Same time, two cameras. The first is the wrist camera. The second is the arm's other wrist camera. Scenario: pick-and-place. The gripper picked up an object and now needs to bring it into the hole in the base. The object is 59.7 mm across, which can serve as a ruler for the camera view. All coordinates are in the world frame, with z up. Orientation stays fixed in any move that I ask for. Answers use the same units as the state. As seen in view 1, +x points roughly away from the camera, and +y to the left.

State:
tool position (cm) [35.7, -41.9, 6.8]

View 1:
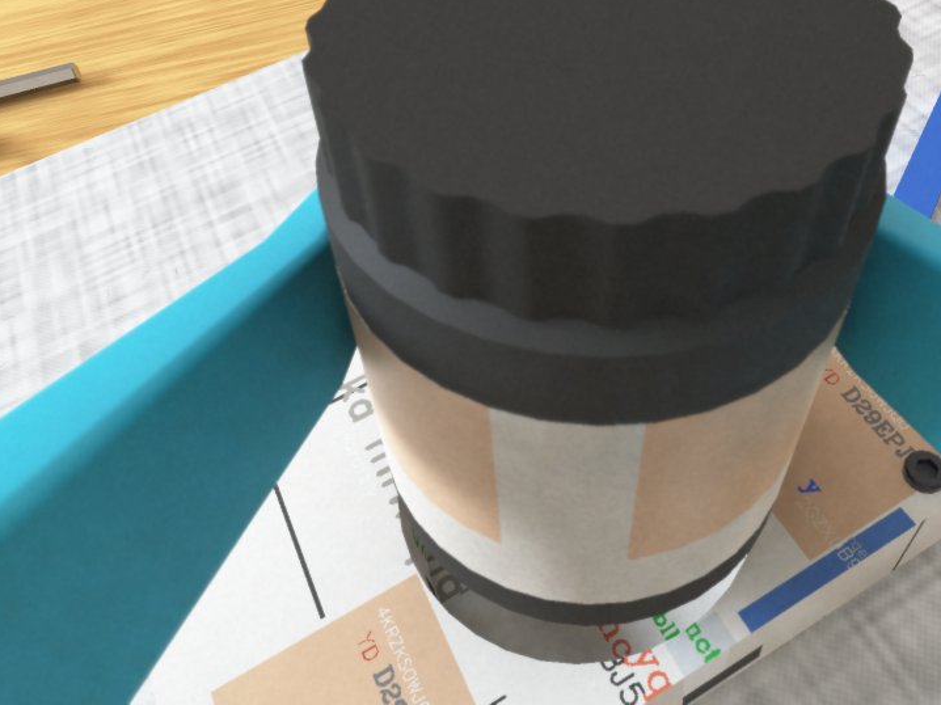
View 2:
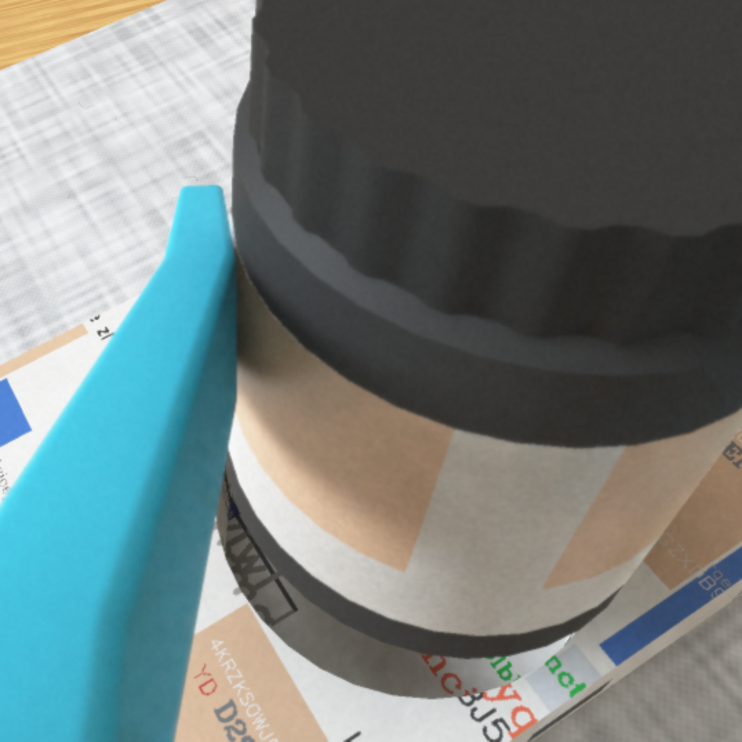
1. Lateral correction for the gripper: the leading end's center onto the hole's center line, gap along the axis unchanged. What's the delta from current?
[0.1, 0.2, 0.0]
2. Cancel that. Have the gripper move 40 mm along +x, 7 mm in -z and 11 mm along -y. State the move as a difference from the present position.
[4.0, -1.1, -0.7]
